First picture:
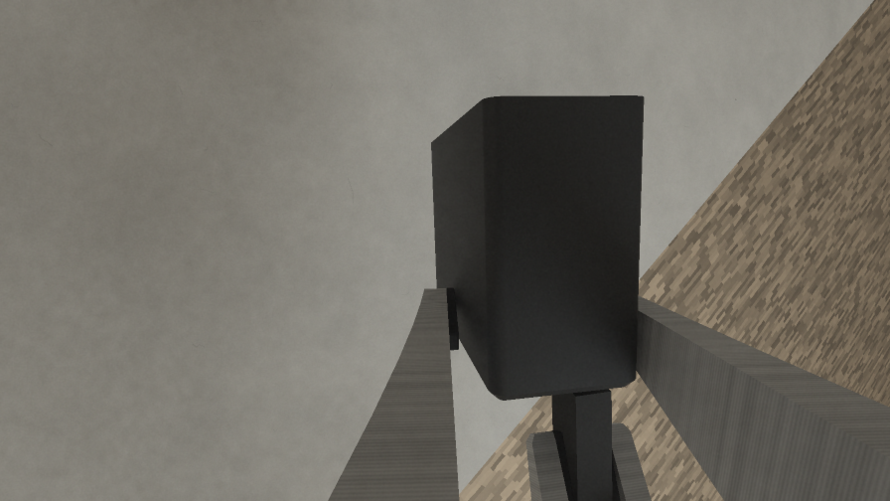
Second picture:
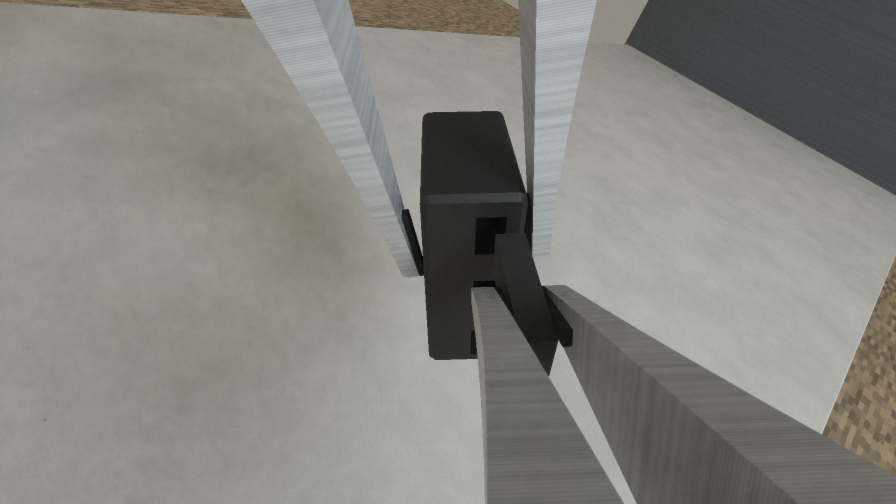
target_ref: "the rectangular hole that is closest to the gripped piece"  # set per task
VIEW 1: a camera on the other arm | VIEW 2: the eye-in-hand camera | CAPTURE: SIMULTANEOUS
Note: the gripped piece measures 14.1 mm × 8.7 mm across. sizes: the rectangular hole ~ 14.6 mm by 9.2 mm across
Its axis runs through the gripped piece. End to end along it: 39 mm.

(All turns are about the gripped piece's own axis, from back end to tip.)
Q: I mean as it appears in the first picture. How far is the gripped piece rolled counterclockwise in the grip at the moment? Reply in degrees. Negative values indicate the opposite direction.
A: 0.0

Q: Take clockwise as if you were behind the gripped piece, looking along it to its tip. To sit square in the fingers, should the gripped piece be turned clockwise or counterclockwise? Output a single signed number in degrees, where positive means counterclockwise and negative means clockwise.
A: 0.0

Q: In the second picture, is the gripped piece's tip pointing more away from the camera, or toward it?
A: Away
